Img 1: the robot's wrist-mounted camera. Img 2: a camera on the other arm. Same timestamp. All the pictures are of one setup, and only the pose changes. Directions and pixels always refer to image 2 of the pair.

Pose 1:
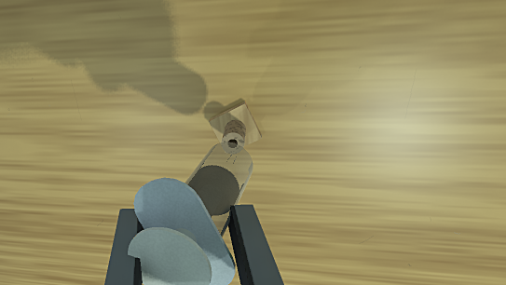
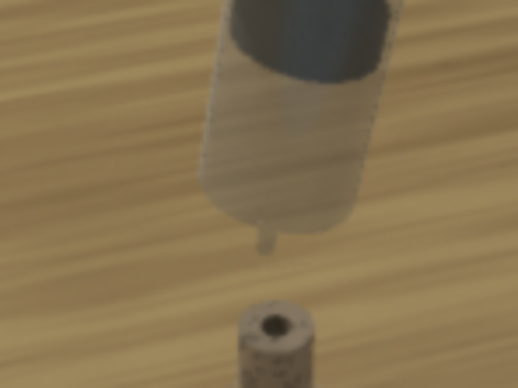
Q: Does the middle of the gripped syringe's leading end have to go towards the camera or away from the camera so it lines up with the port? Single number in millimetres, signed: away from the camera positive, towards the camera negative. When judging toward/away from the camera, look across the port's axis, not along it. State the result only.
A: 0.5
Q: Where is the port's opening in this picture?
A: [276, 325]
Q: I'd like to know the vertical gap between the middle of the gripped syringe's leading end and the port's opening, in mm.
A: 15.5 mm

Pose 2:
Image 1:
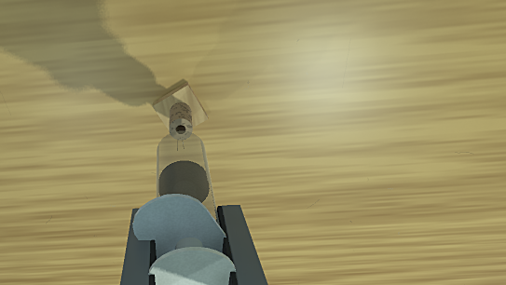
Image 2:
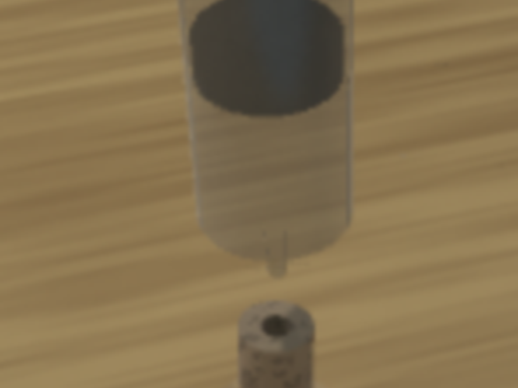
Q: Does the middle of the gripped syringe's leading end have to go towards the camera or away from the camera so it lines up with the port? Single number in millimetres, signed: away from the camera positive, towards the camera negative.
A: -1.4
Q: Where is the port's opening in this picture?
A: [276, 325]
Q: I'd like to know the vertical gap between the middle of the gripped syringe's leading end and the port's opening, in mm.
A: 9.7 mm

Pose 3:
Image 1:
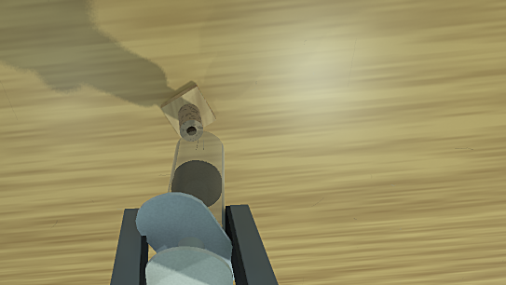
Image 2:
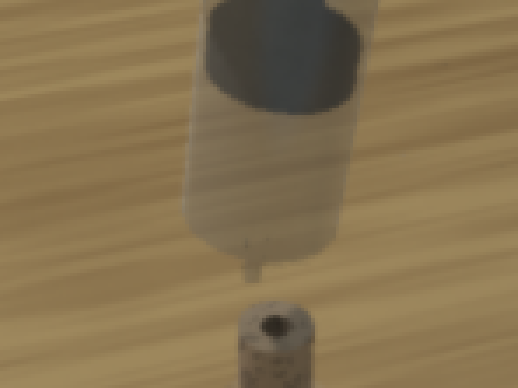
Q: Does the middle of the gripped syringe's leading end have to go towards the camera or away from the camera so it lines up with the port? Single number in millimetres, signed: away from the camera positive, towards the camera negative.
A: 0.7
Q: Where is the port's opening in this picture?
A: [276, 325]
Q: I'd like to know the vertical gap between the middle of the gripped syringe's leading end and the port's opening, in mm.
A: 10.2 mm

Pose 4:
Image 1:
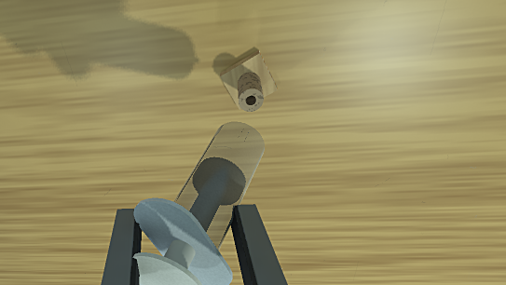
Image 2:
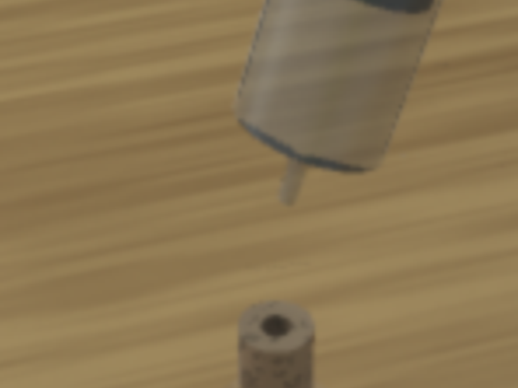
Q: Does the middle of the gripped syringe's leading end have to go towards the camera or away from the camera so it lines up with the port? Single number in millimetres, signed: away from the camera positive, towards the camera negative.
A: -4.8
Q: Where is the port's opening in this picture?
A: [276, 325]
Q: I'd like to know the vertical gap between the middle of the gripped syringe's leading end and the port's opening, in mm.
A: 20.4 mm
